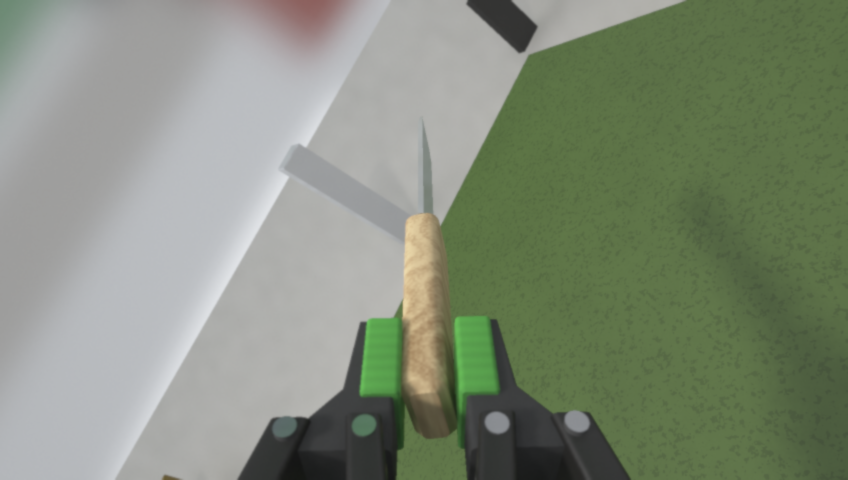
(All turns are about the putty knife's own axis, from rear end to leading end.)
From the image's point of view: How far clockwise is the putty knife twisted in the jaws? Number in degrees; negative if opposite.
-10
